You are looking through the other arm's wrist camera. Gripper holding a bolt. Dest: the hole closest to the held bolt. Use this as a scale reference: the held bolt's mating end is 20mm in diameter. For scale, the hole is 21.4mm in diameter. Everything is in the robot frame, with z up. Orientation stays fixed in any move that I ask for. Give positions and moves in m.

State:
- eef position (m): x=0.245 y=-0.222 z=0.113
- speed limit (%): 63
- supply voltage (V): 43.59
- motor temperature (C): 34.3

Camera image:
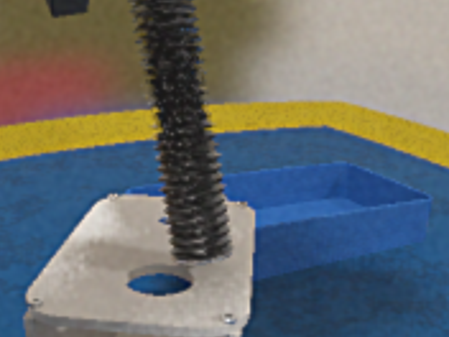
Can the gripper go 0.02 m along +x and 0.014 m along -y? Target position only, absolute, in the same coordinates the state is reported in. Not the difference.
x=0.265 y=-0.236 z=0.113
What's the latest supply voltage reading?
43.59 V
